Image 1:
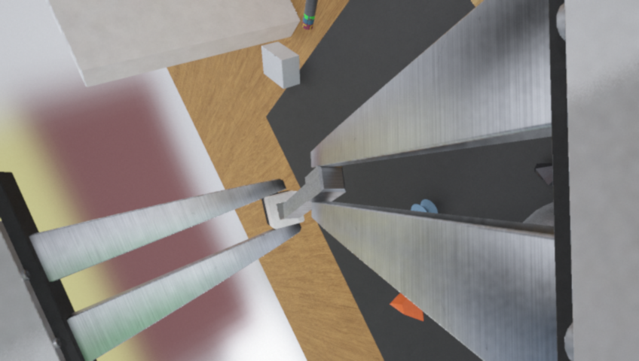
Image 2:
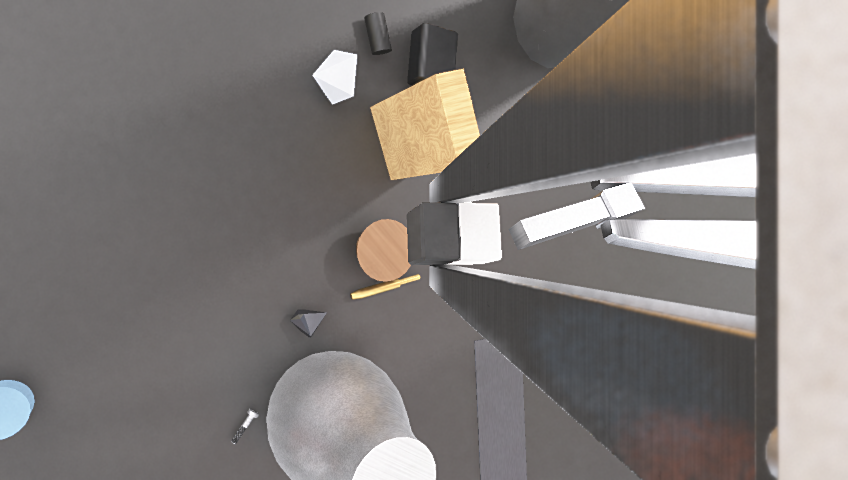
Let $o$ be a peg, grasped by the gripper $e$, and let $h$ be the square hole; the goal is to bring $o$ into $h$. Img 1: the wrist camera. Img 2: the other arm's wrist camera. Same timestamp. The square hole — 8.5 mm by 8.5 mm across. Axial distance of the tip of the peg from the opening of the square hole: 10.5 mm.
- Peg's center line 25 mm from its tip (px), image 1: x=308, y=197
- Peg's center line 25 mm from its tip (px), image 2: x=575, y=217

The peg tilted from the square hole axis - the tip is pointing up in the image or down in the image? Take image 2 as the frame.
Down

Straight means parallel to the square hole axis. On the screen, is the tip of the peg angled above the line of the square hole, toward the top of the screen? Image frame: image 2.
No
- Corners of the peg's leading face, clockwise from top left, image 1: x=283, y=204, x=297, y=203, x=298, y=218, x=284, y=218
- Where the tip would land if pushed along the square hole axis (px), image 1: x=286, y=209
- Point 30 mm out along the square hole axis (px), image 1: x=299, y=214

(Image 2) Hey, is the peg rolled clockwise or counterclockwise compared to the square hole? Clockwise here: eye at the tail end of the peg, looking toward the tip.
Clockwise
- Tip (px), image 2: x=519, y=235
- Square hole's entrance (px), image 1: x=286, y=209
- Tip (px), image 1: x=290, y=211
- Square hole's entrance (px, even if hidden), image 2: x=488, y=234

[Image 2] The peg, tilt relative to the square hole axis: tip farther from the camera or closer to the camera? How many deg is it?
12° closer

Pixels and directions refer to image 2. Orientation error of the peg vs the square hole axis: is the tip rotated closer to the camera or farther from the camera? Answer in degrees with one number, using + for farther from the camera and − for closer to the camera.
-12
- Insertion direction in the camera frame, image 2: [-0.95, 0.00, -0.31]
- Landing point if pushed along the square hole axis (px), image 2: x=488, y=235

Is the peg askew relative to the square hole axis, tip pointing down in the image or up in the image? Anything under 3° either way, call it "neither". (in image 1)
Down

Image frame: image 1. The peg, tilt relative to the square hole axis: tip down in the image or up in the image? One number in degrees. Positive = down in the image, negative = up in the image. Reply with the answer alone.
18
